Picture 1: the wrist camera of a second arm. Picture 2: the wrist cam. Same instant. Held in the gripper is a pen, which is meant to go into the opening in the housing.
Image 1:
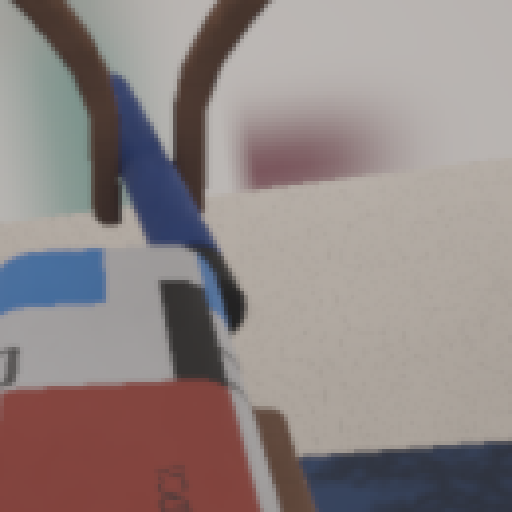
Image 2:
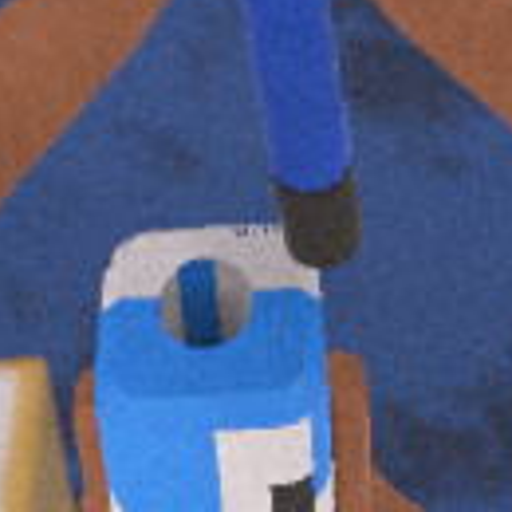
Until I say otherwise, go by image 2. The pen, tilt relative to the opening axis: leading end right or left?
Right
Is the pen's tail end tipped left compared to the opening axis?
Yes
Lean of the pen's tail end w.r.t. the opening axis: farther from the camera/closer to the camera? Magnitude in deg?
0°
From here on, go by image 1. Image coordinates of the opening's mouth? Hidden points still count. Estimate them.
(100, 341)
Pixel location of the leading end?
(213, 314)
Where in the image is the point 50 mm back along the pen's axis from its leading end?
(150, 178)
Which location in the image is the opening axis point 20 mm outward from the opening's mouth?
(97, 268)
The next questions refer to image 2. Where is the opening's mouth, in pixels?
(205, 301)
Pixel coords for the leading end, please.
(324, 238)
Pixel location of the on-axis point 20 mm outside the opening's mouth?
(190, 162)
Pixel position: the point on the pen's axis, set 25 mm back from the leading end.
(293, 56)
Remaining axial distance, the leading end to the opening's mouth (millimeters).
7.1 mm
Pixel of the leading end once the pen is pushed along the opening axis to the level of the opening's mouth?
(326, 286)
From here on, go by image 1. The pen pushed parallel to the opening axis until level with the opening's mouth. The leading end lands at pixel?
(220, 342)
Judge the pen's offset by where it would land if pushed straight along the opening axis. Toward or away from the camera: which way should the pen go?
Toward the camera
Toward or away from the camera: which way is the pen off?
Away from the camera
